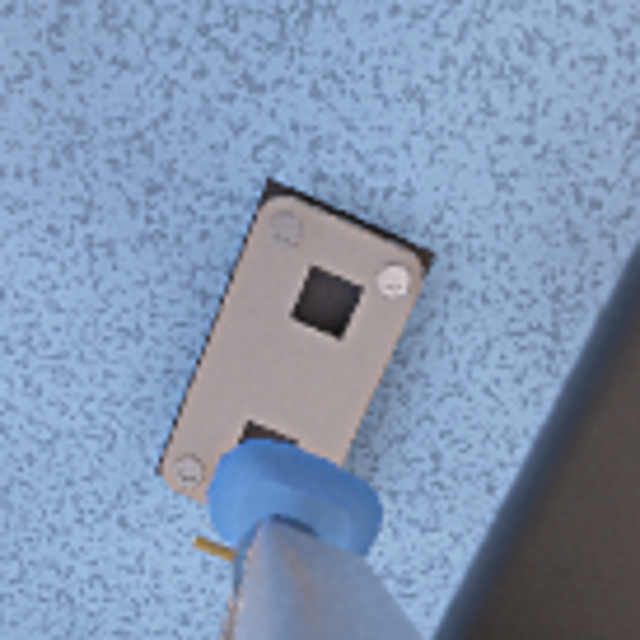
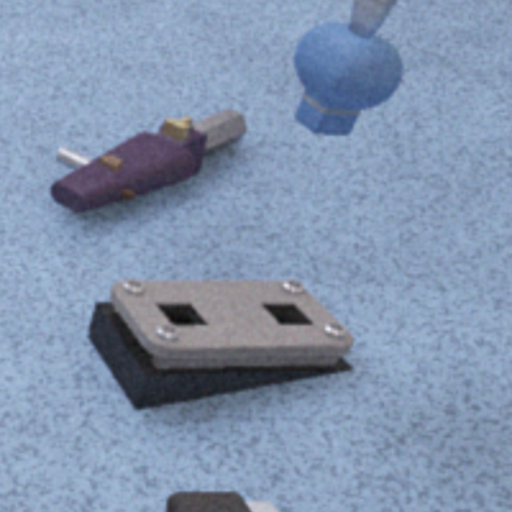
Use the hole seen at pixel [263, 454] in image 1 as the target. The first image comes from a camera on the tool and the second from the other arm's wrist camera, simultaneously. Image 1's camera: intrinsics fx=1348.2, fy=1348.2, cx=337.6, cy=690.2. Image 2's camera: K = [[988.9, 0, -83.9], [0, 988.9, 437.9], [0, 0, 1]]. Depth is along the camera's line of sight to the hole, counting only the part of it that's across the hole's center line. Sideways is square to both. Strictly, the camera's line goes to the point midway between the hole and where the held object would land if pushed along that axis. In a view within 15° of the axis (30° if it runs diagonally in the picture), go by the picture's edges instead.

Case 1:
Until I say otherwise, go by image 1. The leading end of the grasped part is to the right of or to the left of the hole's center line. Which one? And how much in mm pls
right, 6.7 mm
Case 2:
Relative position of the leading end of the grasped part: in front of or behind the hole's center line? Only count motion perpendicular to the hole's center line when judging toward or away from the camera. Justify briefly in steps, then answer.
Image 1: tip at (299, 477), hole at (263, 454)
Image 2: tip at (321, 127), hole at (181, 314)
Let g be the gap along the axis, d the offset away from image 1's camera, and s the offset to the right in image 1
s ≈ 6.7 mm
In image 1 it looks 2.4 mm out along the axis: 0.32 g + 0.95 d - 0.04 s = 2.4
In image 2 it looks 49.1 mm out along the axis: 0.89 g - 0.35 d - 0.3 s = 49.1
Solving: g = 51.7 mm, d = -14.6 mm
Answer: in front
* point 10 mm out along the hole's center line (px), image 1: (259, 471)
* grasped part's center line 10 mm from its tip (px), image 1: (296, 500)
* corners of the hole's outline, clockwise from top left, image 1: (247, 419), (298, 441), (277, 488), (227, 468)
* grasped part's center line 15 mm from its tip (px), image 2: (348, 60)
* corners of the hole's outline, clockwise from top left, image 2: (155, 303), (190, 303), (209, 325), (172, 325)
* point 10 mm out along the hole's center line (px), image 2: (194, 280)
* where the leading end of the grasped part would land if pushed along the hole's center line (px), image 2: (241, 320)
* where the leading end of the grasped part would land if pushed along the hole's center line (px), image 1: (309, 384)
